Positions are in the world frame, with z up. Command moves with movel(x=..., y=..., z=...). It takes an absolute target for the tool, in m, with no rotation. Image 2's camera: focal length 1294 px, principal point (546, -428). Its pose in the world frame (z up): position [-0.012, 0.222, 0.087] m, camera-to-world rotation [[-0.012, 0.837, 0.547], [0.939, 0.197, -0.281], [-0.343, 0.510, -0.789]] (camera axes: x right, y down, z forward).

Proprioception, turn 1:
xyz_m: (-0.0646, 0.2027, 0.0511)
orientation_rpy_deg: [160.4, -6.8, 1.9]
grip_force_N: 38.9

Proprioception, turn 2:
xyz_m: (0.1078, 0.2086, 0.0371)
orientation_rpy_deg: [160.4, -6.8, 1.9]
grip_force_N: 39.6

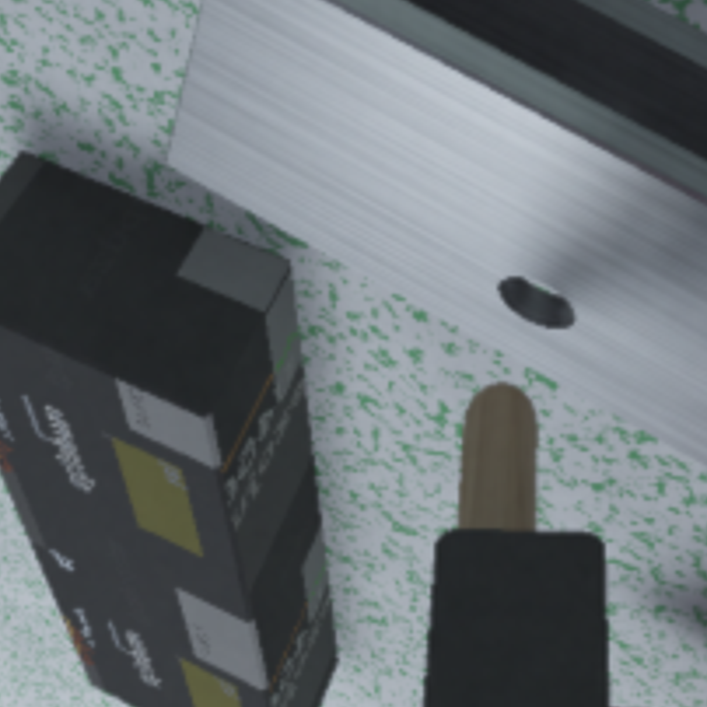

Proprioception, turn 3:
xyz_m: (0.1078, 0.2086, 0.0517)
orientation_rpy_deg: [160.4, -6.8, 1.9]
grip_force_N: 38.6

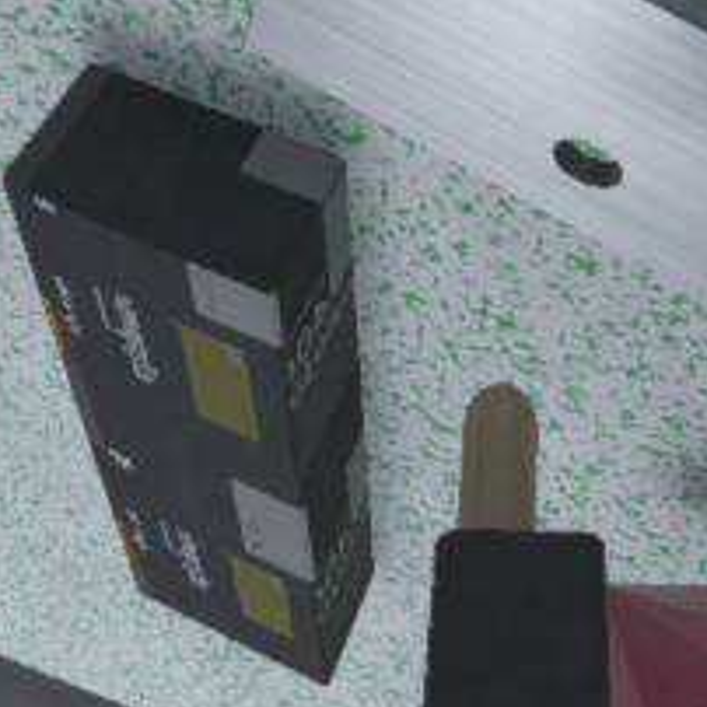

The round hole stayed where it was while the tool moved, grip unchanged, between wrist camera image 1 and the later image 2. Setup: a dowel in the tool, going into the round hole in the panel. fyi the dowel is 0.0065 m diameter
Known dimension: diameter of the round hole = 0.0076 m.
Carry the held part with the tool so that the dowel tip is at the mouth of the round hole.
movel(x=0.1054, y=0.2093, z=0.0303)

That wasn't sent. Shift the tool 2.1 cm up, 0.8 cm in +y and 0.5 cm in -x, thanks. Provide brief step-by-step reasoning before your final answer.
Now at (0.1078, 0.2086, 0.0517)
Move by (-0.0050, 0.0080, 0.0210)
x: 0.1078 - 0.0050 = 0.1028
y: 0.2086 + 0.0080 = 0.2166
z: 0.0517 + 0.0210 = 0.0727
So: movel(x=0.1028, y=0.2166, z=0.0727)
